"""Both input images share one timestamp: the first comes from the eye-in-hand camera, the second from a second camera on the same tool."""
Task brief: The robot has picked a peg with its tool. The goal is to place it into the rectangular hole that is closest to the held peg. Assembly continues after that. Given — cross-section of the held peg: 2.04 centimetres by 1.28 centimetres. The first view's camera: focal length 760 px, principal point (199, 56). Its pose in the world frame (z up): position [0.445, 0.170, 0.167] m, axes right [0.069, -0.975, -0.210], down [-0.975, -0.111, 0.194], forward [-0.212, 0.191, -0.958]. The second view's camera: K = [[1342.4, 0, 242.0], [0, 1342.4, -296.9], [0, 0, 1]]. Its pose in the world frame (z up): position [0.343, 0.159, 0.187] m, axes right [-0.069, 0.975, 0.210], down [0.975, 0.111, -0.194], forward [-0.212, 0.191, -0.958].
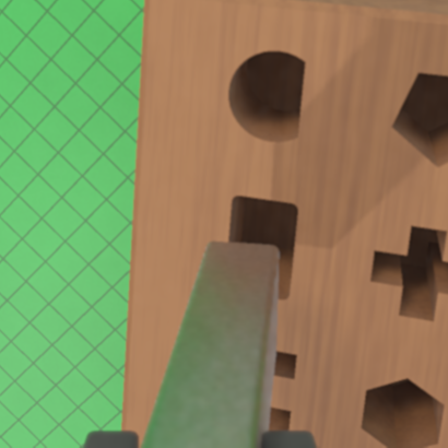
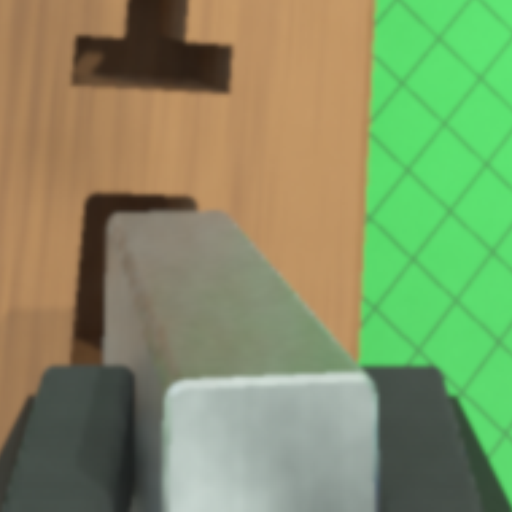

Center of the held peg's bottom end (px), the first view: (242, 295)
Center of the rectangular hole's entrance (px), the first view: (260, 248)
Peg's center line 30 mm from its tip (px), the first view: (220, 403)
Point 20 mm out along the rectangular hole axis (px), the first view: (245, 298)
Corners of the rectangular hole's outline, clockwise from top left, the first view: (232, 194), (299, 204), (289, 301), (224, 290)
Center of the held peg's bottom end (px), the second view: (168, 317)
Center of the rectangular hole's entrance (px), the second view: (135, 291)
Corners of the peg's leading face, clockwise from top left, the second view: (106, 212), (231, 209), (230, 424), (102, 431)
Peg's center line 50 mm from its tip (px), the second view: (245, 503)
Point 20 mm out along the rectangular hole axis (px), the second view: (162, 337)
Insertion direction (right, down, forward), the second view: [-0.21, 0.19, 0.96]
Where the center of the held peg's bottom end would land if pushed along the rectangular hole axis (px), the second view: (144, 280)
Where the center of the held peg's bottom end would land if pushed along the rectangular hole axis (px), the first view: (255, 252)
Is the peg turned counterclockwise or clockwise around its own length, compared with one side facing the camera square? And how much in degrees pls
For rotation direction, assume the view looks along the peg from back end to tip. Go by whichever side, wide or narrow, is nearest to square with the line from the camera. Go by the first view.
Counterclockwise, 9°
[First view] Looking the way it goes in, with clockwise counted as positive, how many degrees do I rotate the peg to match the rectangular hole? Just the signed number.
+4
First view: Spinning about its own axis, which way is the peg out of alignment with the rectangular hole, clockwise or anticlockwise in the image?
It's out anticlockwise.
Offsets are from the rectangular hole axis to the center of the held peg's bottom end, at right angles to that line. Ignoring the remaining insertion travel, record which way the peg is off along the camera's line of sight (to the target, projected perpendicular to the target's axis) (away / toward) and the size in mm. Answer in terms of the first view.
Away, 1 mm
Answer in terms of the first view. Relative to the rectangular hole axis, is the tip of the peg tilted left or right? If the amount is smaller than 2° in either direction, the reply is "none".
Left
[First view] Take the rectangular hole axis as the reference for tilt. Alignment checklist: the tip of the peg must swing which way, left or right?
right
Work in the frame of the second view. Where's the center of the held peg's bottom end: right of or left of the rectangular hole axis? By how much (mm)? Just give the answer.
Right, 1 mm
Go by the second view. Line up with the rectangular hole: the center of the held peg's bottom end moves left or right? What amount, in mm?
Left, 1 mm
